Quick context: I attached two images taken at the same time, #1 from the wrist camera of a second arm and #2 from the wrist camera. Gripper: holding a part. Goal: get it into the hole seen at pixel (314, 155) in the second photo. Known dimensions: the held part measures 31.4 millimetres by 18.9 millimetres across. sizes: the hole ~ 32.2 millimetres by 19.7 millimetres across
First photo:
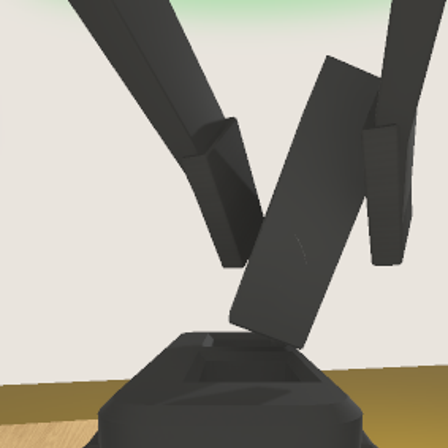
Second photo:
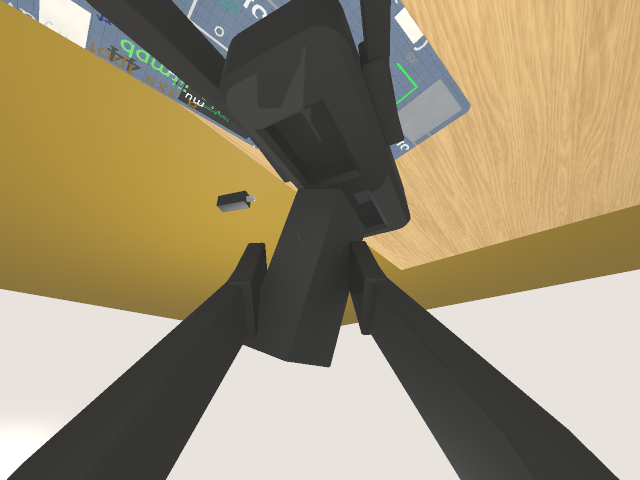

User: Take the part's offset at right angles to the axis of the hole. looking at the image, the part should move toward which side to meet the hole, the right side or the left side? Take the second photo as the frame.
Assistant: the left side
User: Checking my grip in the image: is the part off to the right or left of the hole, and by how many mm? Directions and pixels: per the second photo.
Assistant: Right, 6 mm
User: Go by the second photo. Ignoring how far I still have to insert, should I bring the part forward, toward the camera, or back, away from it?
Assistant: I should bring it forward.
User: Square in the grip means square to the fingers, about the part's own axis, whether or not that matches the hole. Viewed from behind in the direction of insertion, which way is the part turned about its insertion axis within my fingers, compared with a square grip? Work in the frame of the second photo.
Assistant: Anticlockwise
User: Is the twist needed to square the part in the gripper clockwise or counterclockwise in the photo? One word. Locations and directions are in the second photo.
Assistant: clockwise
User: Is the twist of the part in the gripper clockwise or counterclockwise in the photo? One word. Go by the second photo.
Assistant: counterclockwise
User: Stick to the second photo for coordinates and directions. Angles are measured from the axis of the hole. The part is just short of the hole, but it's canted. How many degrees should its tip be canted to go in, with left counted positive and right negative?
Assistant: +19°
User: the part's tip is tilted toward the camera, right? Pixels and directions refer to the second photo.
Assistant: yes
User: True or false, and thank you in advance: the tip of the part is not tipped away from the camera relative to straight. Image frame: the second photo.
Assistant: True
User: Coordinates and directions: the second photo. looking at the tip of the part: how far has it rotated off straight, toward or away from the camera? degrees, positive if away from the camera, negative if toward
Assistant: -7°
